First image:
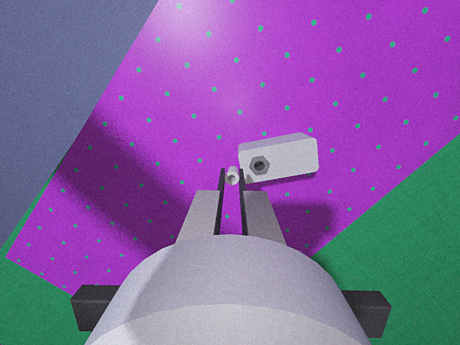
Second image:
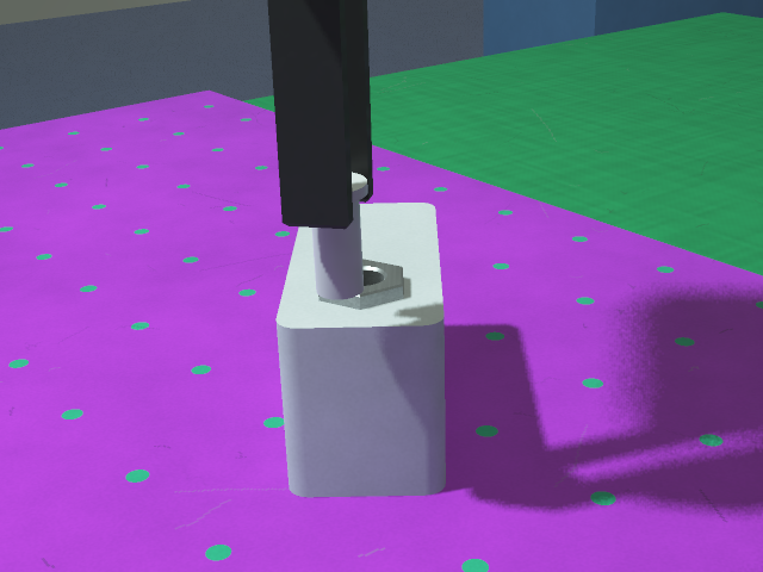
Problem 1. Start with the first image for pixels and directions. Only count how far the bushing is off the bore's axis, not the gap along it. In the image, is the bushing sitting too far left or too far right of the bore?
Left
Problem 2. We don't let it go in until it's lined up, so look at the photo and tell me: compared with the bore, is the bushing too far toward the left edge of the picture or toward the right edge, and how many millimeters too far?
Toward the left edge, 25 mm
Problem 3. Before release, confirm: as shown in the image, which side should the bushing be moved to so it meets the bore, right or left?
Right
